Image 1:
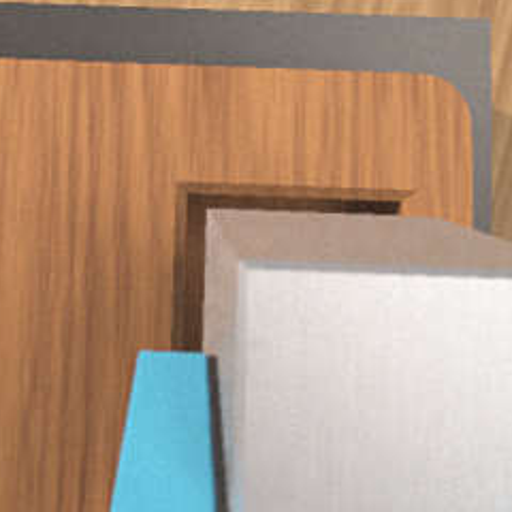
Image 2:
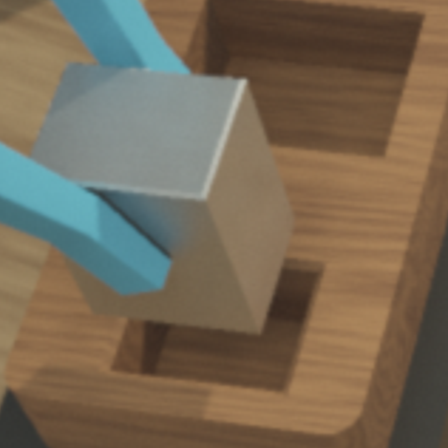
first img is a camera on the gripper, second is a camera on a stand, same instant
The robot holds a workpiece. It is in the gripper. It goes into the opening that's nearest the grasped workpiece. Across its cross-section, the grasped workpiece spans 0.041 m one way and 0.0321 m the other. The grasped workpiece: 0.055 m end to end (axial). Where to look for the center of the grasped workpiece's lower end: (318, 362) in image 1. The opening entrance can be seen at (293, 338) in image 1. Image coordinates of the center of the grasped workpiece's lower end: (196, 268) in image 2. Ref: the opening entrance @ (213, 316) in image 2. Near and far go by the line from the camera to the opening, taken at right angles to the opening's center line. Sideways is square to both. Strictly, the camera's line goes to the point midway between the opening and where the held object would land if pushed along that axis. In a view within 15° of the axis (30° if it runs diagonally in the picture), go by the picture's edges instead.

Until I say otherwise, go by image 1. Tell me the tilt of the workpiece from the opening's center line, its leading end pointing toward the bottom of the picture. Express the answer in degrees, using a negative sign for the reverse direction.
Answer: 0
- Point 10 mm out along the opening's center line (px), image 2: (204, 295)
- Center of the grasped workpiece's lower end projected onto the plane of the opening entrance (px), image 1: (296, 330)
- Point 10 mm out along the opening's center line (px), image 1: (303, 351)
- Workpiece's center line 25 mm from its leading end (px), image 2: (169, 208)
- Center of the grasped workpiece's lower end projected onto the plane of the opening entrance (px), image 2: (217, 318)

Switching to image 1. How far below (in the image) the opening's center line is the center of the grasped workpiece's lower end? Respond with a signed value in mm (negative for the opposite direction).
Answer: -1

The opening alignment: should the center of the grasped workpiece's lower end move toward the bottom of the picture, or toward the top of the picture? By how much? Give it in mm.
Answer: 1 mm down
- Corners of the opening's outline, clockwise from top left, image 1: (187, 193), (405, 202), (404, 488), (179, 478)
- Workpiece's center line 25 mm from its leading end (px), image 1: (353, 413)
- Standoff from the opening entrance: 22 mm
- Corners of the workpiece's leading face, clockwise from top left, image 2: (136, 207), (292, 225), (258, 332), (98, 313)

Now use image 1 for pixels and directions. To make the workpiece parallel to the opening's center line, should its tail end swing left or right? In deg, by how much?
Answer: 0°
